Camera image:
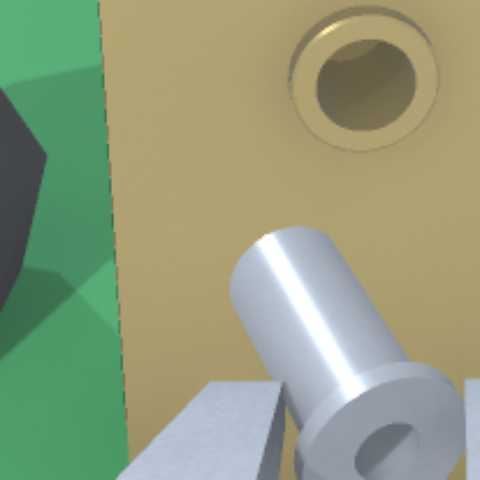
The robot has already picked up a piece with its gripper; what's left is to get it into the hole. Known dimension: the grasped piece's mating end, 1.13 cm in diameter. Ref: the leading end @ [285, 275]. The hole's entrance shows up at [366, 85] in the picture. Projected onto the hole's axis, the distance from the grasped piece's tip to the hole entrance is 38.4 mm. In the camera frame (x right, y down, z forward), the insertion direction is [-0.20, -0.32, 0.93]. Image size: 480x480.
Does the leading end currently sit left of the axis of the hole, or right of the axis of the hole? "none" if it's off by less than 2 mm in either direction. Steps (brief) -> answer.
Leading end at [285, 275], hole at [366, 85]
Gap along the axis ≈ 38.4 mm
Pushed straight in, it lands at [251, 101]
Its miss has a component of 115.2 px left
Scale that way ≈ 8.32 px/mm
Offset = 115.2 / 8.32 = 13.8 mm
So: left

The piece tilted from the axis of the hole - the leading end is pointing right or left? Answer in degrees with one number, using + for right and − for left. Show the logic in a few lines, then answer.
Leading end at [285, 275]
20 mm back along its center line: [364, 411]
If it were straight, that would be at [310, 403]
The difference has a component of 49.4 px right
At about 11.74 px/mm, that's 49.4 / 11.74 = 4.2 mm
Its rear end leans asin(4.2 / 20) = 12° that way, so its leading end points left
So: -12

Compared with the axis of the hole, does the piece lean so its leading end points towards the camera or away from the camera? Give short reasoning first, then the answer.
If it were straight, the piece would be seen about 33° from end-on
It's seen about 42° from end-on
Its rear end leans 42 - 33 = 9° away from the camera, so its leading end points towards the camera
So: towards
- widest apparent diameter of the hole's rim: 102 px
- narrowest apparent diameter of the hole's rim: 90 px
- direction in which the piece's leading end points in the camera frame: [-0.42, -0.39, 0.82]
